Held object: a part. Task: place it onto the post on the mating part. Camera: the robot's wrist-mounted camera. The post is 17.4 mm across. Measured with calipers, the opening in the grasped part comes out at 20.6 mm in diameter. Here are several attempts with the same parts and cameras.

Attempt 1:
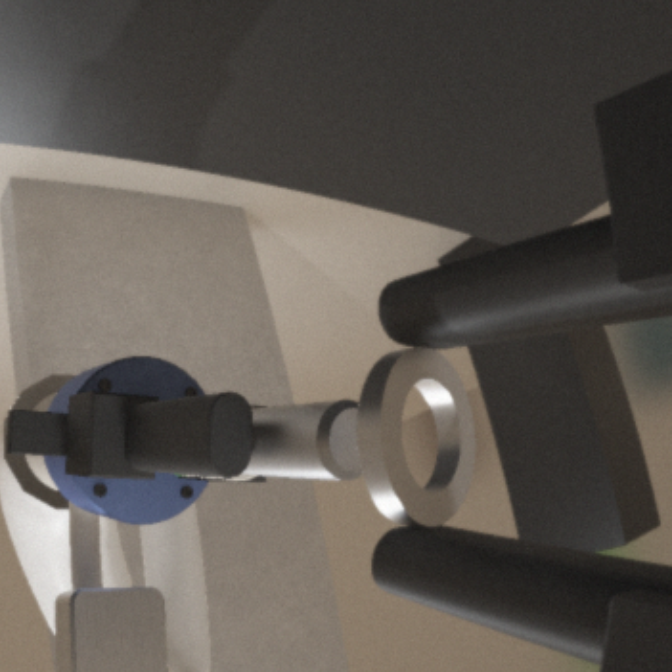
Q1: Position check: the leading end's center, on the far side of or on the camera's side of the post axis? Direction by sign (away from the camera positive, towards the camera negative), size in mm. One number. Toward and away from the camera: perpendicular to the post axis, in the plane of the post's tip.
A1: -2.4
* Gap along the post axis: 19.0 mm

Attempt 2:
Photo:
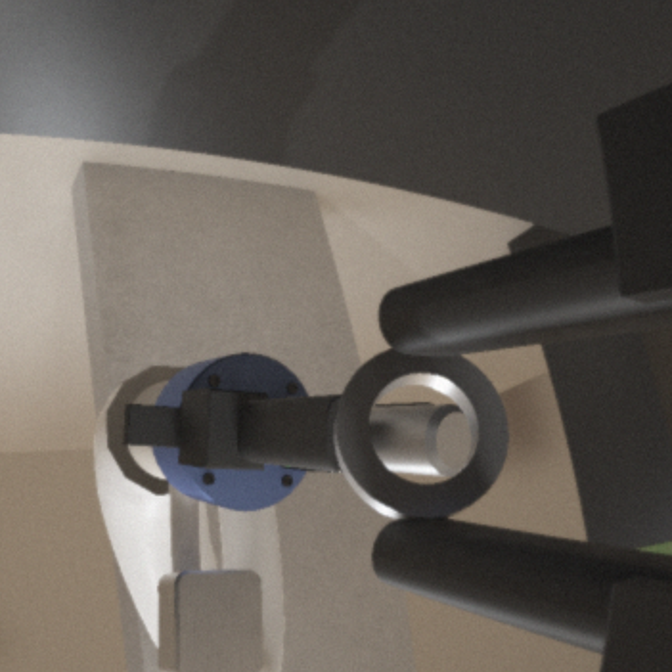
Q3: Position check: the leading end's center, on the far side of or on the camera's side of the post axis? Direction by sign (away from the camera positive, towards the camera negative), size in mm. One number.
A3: -29.3
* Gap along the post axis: 20.4 mm

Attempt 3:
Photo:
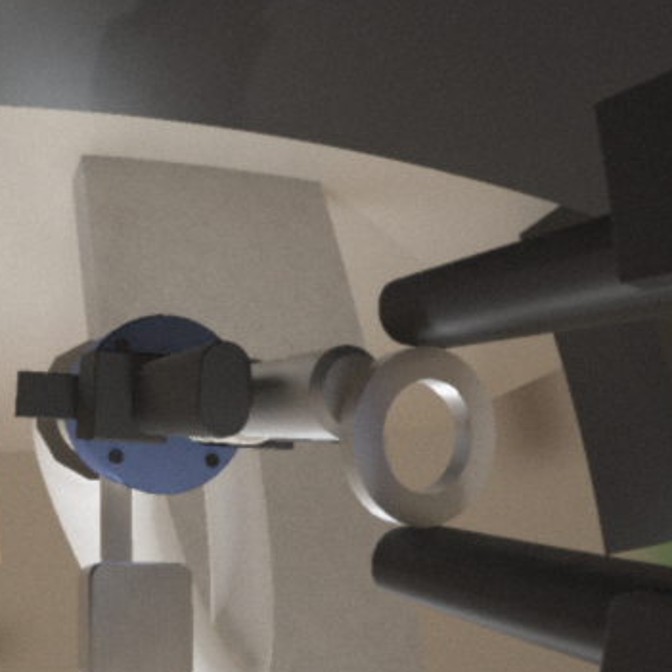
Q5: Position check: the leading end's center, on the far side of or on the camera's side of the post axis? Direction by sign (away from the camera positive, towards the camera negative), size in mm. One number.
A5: 12.3
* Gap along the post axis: 0.9 mm

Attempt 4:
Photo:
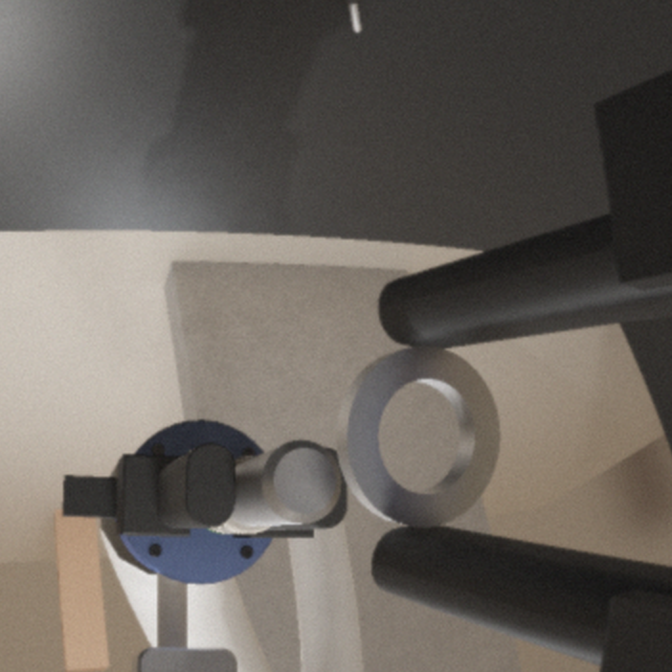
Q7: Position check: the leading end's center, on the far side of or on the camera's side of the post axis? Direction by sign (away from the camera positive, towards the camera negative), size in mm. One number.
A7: 17.6
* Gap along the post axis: 17.0 mm

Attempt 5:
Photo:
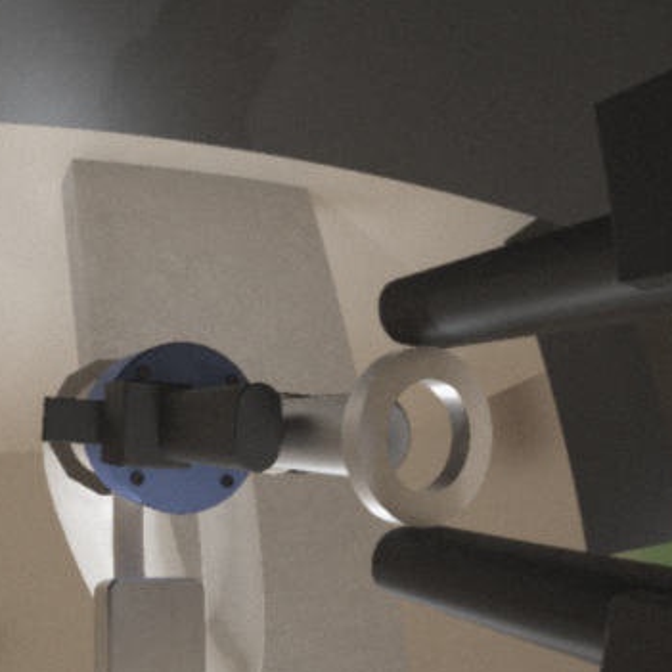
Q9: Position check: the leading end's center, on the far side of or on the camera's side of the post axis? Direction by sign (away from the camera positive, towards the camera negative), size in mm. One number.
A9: 0.0
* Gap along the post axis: 9.1 mm

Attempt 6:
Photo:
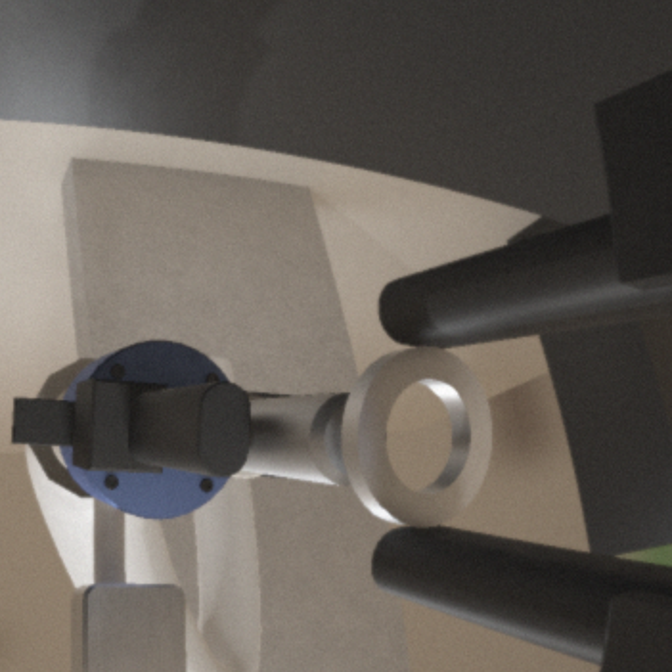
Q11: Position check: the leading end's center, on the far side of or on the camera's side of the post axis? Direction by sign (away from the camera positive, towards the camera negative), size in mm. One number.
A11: 11.0
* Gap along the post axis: 3.1 mm

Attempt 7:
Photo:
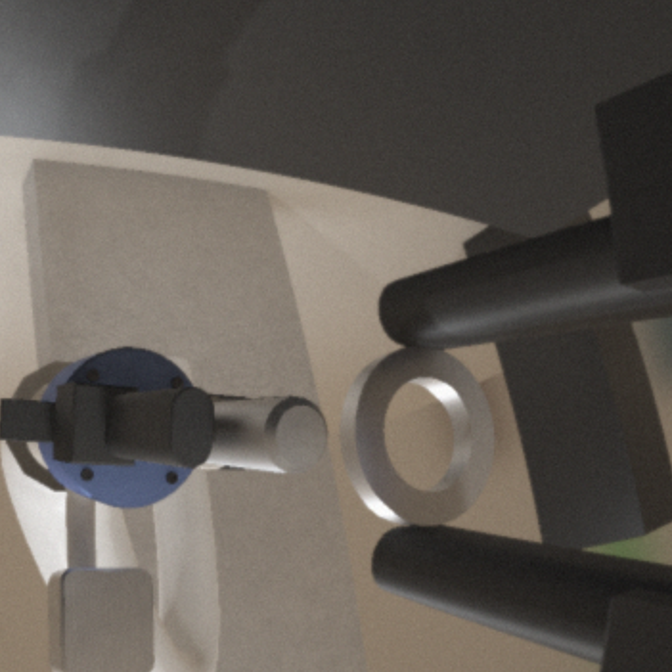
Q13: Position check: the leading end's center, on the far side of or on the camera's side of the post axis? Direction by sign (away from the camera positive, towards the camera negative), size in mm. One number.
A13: 5.0
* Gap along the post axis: 30.9 mm

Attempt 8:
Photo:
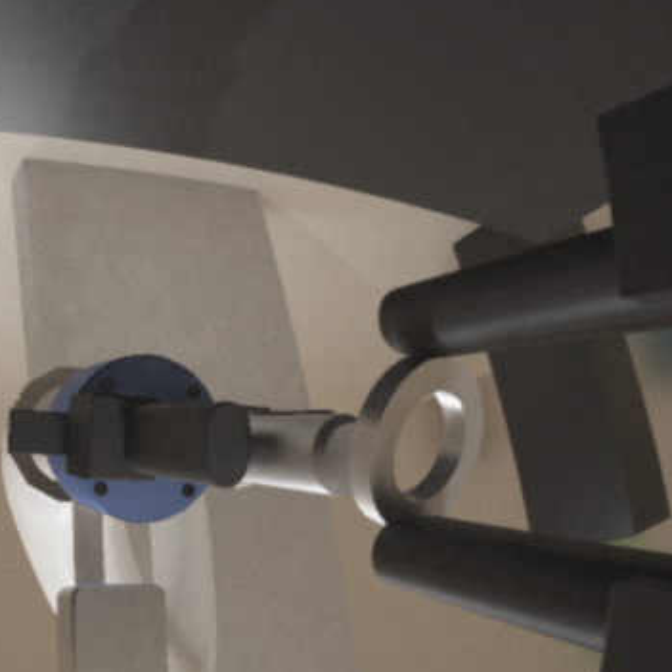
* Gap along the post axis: 18.1 mm
